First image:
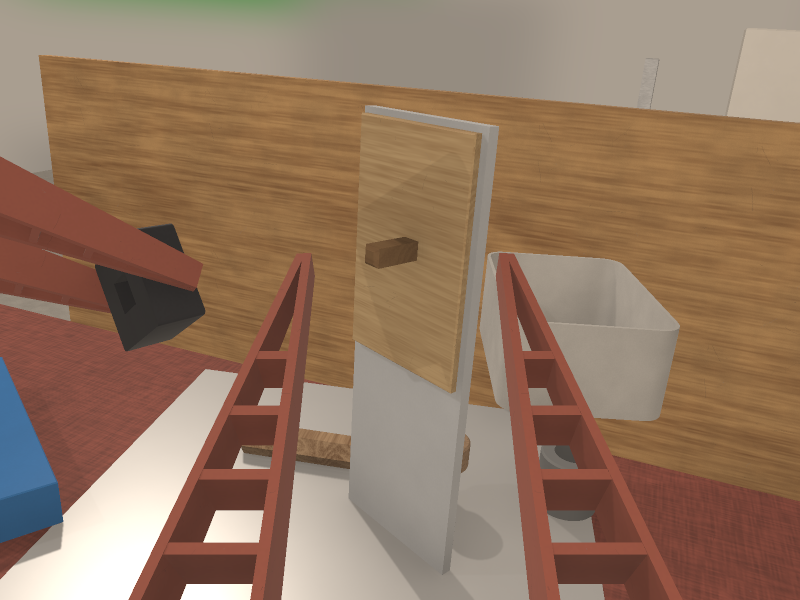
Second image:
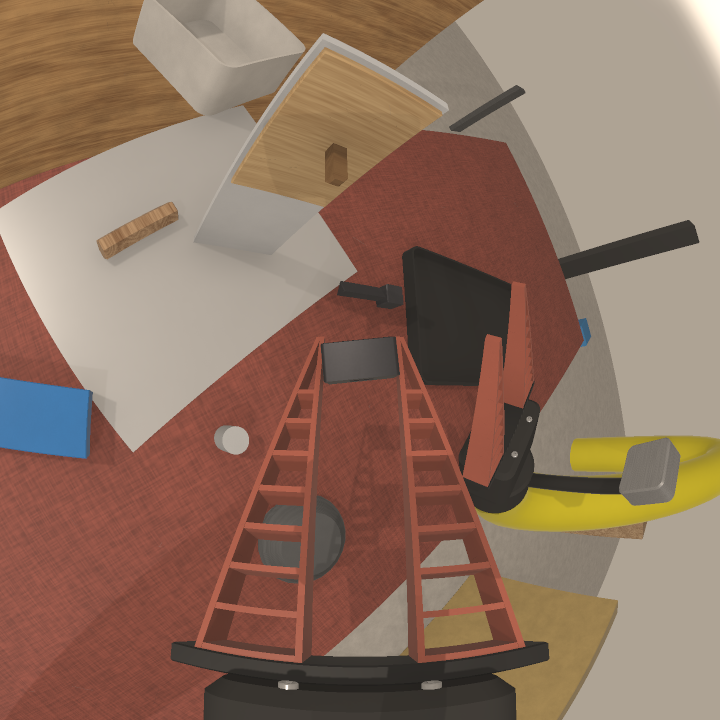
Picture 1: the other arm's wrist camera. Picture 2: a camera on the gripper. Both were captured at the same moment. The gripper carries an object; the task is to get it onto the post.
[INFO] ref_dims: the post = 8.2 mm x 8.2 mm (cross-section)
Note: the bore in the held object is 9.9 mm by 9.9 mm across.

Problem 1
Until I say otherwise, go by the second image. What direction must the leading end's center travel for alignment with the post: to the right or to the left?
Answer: Left
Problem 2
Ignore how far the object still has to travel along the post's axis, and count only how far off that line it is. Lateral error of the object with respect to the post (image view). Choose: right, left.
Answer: Right
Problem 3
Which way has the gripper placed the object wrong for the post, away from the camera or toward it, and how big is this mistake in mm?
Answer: Toward the camera, 2 mm.
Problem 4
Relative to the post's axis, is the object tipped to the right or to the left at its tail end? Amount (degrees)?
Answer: Right, 3°
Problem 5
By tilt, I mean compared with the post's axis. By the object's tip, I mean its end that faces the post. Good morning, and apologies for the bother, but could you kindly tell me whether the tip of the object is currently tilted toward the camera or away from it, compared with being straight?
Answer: Toward
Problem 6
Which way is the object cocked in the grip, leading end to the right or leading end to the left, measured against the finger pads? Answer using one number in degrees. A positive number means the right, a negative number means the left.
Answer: -6
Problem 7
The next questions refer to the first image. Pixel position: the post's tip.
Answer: (369, 256)
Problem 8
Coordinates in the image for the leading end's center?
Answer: (171, 283)
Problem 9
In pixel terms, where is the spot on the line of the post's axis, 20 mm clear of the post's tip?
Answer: (327, 265)
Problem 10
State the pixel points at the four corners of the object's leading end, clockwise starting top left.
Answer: (172, 221), (207, 313), (170, 340), (139, 257)
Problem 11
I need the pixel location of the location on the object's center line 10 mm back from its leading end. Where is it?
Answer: (140, 290)
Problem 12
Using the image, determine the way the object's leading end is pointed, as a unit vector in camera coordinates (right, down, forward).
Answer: [0.69, -0.21, 0.69]
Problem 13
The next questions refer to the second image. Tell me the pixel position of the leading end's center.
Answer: (358, 344)
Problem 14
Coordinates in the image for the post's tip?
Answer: (336, 182)
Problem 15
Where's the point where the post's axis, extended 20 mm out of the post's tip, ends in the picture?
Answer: (337, 216)
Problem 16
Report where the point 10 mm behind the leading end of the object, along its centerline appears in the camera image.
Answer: (360, 368)
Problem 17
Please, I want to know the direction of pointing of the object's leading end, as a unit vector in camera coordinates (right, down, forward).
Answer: [-0.10, -0.99, 0.10]
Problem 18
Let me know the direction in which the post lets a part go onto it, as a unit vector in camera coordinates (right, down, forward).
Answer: [-0.05, -0.99, 0.13]
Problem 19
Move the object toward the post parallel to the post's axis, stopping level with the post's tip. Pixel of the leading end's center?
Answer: (350, 179)
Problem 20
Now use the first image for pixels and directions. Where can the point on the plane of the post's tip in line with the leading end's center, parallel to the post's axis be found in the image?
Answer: (377, 245)
